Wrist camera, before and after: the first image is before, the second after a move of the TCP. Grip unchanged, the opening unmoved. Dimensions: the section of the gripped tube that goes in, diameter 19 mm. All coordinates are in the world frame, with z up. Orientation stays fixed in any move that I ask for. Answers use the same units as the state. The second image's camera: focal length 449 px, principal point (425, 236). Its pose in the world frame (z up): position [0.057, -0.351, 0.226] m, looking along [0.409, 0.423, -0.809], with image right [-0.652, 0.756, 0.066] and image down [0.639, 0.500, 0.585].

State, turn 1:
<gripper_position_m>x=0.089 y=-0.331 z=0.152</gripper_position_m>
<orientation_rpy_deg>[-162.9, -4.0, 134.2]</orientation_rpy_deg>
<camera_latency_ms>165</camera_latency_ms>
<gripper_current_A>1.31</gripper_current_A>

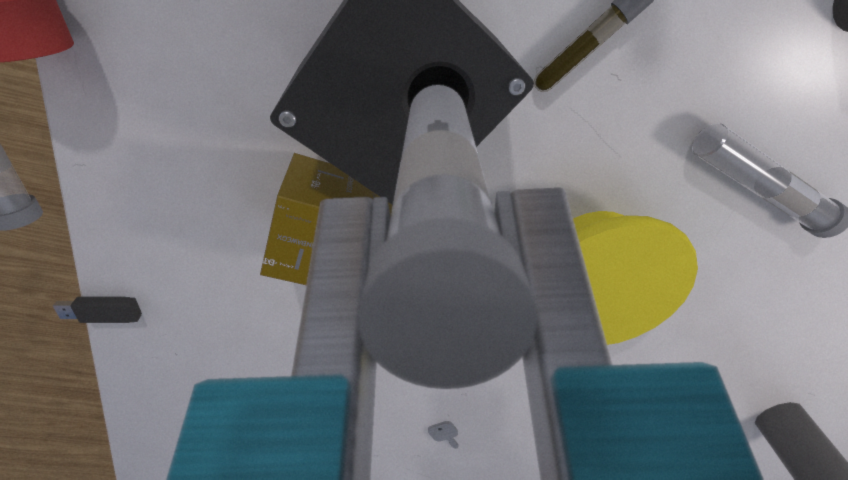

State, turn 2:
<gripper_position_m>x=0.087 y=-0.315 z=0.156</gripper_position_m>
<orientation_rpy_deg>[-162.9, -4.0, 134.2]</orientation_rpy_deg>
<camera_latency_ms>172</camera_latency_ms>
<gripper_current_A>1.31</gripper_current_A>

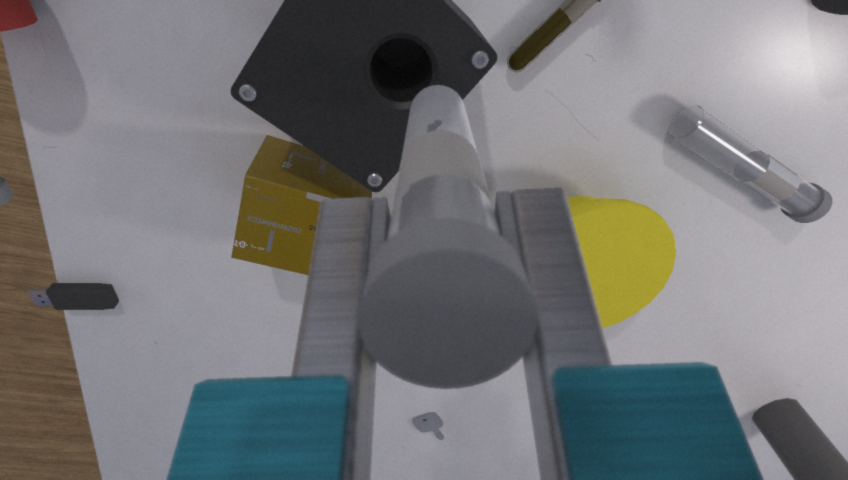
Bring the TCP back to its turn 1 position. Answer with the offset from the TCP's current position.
x=0.002 y=-0.016 z=-0.004
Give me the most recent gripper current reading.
1.31 A
